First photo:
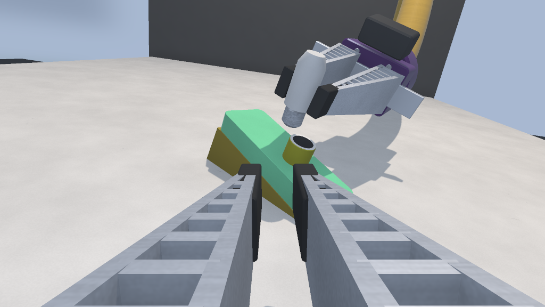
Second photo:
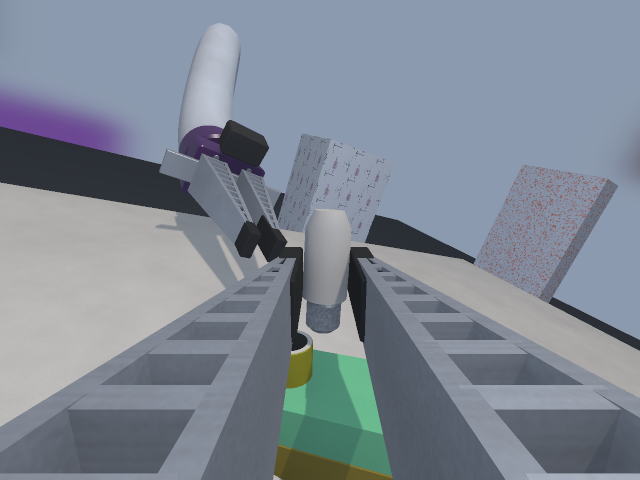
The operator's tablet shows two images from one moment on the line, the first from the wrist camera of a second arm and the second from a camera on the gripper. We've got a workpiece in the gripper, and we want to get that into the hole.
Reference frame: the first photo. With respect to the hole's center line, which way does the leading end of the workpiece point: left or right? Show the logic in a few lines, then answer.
Leading end at (290, 124)
30 mm back along its center line: (305, 83)
If it were straight, that would be at (307, 83)
The difference has a component of 1.8 px left
At about 1.58 px/mm, that's 1.8 / 1.58 = 1.1 mm
Its rear end leans asin(1.1 / 30) = 2° that way, so its leading end points right
So: right
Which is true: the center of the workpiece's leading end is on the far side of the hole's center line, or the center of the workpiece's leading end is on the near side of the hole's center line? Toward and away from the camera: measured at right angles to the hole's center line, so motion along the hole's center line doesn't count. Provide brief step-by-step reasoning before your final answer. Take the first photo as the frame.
The first photo: leading end at (290, 124), hole at (303, 141)
The second photo: leading end at (322, 327), hole at (290, 341)
Let g be the gap along the axis, d the offset away from the first photo's camera, and s the offset to the right in the first photo
s ≈ -12.7 mm
In the first photo it looks 7.5 mm out along the axis: 0.89 g + 0.45 d + 0.02 s = 7.5
In the second photo it looks 4.8 mm out along the axis: 0.86 g - 0.49 d - 0.13 s = 4.8
Solving: g = 6.3 mm, d = 4.7 mm
So: far side
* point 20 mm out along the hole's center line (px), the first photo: (314, 116)
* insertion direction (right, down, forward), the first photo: [-0.32, 0.79, 0.53]
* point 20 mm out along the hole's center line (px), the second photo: (290, 296)
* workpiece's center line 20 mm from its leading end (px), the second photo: (325, 281)
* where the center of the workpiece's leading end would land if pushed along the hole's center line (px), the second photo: (322, 341)
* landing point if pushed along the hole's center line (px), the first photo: (287, 131)
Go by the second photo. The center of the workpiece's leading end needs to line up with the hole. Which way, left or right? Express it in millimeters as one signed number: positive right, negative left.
-13.5
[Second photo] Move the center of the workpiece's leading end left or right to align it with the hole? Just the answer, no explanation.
left
